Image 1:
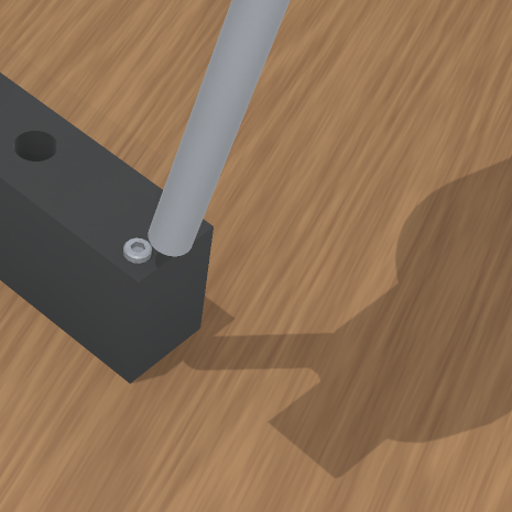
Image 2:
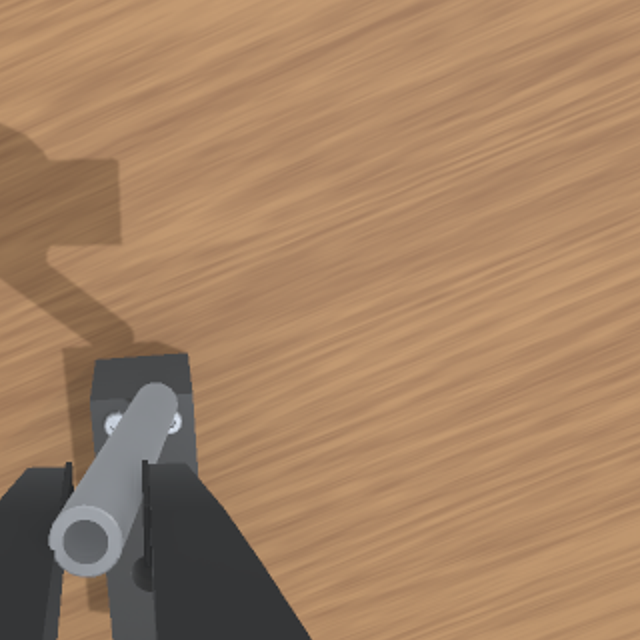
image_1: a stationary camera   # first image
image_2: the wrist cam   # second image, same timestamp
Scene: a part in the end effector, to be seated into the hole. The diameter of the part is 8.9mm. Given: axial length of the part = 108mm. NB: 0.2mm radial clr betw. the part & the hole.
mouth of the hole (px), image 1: (35, 145)
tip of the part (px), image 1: (170, 238)
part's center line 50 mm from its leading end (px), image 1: (240, 54)
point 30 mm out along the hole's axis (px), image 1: (36, 33)
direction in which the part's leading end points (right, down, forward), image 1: [-0.26, 0.60, 0.76]
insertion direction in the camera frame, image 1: [-0.09, 0.66, 0.75]
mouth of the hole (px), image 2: (152, 573)
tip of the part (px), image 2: (156, 404)
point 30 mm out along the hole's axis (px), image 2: (152, 638)
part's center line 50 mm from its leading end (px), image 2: (132, 450)
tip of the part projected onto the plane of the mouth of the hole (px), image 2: (155, 393)
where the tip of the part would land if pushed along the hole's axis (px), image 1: (167, 263)
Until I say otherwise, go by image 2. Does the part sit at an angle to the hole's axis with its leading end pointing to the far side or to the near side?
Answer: far side
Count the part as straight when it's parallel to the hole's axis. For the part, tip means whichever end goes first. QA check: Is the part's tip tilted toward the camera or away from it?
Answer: The tip is tilted 9° away from the camera.
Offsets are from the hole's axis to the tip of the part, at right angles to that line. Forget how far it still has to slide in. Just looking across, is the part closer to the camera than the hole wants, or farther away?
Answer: closer
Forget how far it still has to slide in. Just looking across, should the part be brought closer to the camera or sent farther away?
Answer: farther away
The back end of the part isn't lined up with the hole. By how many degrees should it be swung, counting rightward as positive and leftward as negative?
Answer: +5°
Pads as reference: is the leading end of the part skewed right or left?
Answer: right
